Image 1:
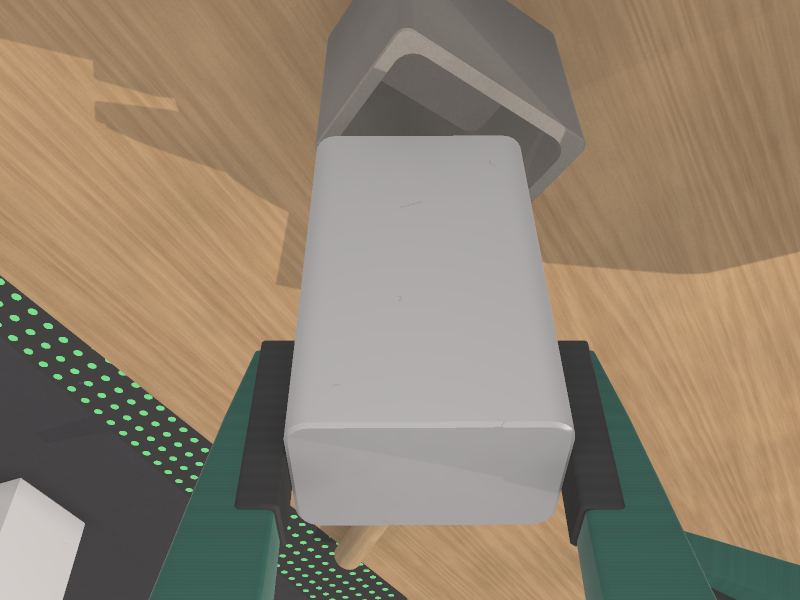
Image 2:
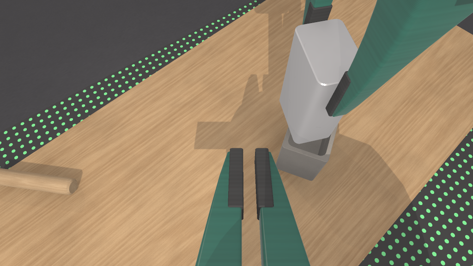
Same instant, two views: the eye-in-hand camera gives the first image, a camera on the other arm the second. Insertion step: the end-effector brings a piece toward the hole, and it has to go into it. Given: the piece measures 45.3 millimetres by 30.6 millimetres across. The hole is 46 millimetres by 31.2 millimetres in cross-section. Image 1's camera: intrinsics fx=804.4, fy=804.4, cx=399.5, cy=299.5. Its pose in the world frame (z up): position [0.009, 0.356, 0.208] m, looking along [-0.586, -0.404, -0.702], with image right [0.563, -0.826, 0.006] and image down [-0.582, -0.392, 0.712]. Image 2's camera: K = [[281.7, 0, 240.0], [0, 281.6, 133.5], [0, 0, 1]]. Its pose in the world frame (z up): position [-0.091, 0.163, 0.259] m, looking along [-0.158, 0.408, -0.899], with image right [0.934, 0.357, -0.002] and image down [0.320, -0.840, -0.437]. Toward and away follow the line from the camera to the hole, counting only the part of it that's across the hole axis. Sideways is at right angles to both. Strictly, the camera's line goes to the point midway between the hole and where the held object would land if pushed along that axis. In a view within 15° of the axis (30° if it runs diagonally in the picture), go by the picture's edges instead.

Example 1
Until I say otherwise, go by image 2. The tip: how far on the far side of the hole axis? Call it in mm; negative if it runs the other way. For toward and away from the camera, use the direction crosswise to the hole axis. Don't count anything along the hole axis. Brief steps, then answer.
Image 2: tip at (303, 116), hole at (312, 126)
Image 1: tip at (417, 190), hole at (450, 148)
Let g be the gap along the axis, d the offset away from image 2's camera, and s the offset to the right in image 2
s ≈ -10.0 mm
In image 2 it looks 4.6 mm out along the axis: 0.51 g + 0.86 d + 0.03 s = 4.6
In image 1 it looks 8.8 mm out along the axis: 0.57 g - 0.6 d - 0.56 s = 8.8
Solving: g = 7.1 mm, d = 1.5 mm
So: 1.5
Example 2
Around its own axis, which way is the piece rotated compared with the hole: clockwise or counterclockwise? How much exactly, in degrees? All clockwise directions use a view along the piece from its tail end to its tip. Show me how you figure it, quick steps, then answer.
Across its tip, its midline runs from (286, 120) to (320, 112)
Matched to the hole, that would run from (286, 110) to (321, 122)
So it's rolled about 34° counterclockwise
So: counterclockwise, 34°
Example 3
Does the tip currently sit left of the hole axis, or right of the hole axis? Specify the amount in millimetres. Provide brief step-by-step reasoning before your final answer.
Tip at (303, 116), hole at (312, 126)
Gap along the axis ≈ 7.2 mm
Pushed straight in, it lands at (302, 120)
Its miss has a component of 12.2 px left
Scale that way ≈ 1.22 px/mm
Offset = 12.2 / 1.22 = 10.0 mm
So: left, 10.0 mm
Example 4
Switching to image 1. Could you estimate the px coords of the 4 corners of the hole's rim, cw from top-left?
(407, 45), (569, 147), (485, 232), (330, 148)
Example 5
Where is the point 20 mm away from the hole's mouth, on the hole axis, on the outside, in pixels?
(454, 202)
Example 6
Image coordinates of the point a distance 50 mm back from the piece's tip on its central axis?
(423, 353)
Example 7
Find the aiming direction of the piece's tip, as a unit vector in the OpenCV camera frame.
[-0.01, -0.71, 0.70]
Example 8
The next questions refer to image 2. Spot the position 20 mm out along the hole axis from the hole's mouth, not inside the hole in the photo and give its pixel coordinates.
(318, 114)
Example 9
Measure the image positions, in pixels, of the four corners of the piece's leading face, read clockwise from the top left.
(278, 97), (311, 91), (330, 136), (295, 144)
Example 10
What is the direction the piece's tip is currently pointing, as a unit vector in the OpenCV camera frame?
[0.00, 0.44, 0.90]
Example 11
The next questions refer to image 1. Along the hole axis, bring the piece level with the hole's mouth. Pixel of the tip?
(417, 171)
